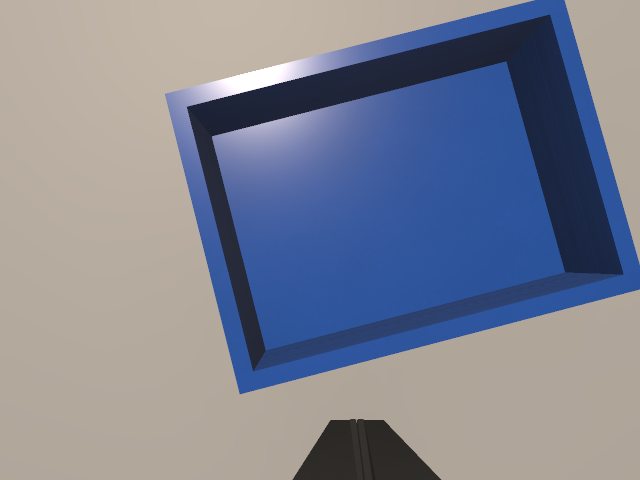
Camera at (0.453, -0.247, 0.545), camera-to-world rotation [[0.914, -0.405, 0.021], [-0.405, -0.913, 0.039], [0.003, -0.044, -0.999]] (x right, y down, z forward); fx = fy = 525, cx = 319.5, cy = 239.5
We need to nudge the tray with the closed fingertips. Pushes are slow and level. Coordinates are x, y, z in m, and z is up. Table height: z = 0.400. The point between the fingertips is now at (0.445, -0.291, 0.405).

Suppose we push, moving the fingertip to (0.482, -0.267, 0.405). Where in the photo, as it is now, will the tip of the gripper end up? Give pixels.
(445, 288)

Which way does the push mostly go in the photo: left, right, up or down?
up

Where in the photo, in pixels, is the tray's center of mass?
(391, 200)

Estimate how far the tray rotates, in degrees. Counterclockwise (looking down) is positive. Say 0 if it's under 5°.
12
